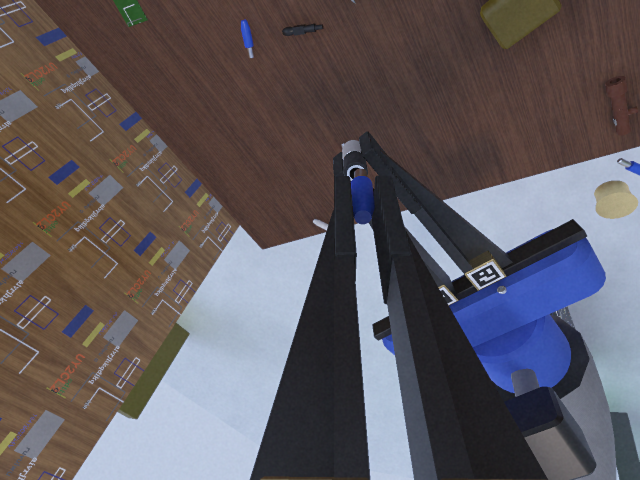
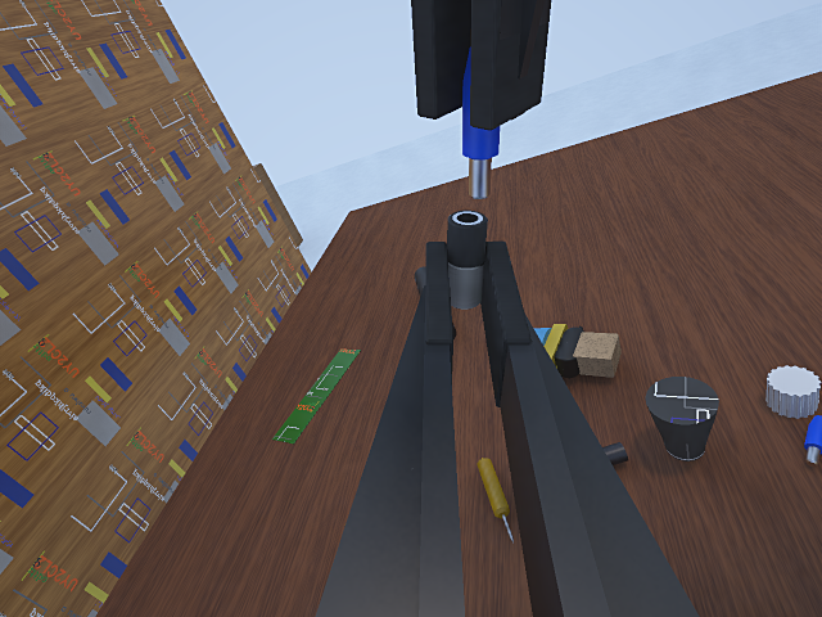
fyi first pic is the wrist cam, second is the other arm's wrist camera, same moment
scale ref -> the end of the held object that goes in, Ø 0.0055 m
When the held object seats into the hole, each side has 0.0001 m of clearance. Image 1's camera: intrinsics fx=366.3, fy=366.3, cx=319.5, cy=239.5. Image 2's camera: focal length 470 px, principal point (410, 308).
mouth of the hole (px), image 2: (467, 218)
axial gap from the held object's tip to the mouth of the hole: 5.4 mm
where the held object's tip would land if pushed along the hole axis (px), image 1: (359, 167)
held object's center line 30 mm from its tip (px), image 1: (362, 211)
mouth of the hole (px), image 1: (355, 173)

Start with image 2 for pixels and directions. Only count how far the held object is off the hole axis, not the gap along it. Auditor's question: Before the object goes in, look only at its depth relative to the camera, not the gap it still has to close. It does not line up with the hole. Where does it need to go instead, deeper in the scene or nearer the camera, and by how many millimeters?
Nearer the camera, 1.4 mm

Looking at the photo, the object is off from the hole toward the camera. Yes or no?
No
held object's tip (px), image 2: (479, 196)
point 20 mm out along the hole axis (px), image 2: (471, 140)
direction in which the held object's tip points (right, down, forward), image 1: [0.06, -0.59, 0.81]
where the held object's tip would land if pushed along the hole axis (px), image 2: (478, 216)

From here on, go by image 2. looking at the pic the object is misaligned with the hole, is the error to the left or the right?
to the right
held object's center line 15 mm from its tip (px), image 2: (480, 136)
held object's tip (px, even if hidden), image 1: (360, 173)
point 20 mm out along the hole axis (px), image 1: (358, 196)

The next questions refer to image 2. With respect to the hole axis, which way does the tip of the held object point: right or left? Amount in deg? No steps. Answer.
right, 2 degrees
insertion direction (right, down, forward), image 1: [0.02, -0.59, 0.81]

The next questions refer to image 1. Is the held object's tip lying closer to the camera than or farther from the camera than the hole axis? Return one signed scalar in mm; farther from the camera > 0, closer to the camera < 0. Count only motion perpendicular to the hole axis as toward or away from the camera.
-2.3

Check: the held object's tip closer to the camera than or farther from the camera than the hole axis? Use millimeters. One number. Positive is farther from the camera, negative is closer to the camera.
-2.3
